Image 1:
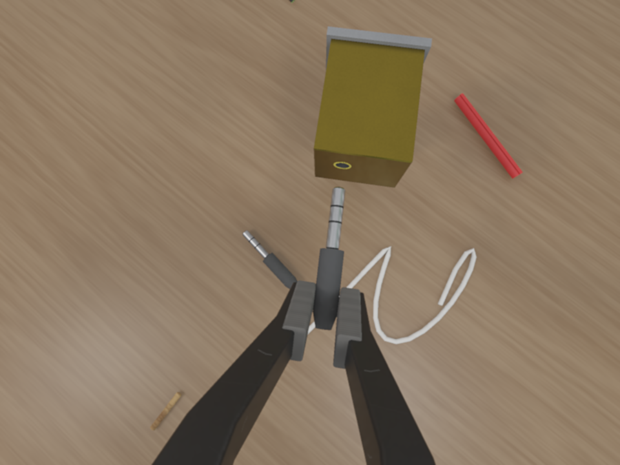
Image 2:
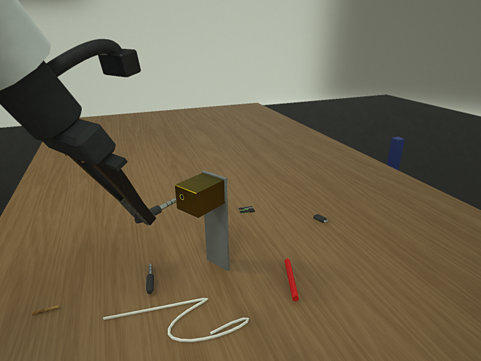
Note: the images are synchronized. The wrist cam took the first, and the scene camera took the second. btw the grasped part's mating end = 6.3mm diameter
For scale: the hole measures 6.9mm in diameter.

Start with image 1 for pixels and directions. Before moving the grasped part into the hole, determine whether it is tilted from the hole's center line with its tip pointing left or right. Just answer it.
left
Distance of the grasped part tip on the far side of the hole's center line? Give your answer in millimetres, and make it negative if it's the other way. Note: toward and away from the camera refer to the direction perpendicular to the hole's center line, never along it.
0.0
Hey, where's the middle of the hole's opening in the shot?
(342, 165)
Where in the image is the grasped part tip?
(339, 188)
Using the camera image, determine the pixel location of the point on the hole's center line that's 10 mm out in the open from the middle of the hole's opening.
(339, 185)
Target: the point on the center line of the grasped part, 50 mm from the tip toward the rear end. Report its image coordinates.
(327, 293)
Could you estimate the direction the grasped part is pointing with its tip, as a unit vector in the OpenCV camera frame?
[0.12, -0.98, 0.15]
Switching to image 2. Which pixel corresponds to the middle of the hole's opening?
(181, 197)
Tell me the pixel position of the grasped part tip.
(175, 200)
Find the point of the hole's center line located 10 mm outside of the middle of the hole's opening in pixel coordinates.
(176, 199)
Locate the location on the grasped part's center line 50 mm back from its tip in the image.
(146, 215)
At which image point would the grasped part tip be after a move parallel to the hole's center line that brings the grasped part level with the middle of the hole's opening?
(181, 197)
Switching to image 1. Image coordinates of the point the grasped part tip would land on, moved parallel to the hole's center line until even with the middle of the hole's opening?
(342, 165)
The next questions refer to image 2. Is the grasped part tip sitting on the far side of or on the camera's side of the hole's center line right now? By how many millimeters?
0.0 mm
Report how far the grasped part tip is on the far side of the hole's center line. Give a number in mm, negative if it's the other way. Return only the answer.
0.0
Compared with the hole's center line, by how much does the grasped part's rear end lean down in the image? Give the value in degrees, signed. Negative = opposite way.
+2.2
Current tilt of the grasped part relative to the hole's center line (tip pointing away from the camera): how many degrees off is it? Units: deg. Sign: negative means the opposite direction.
+0.7
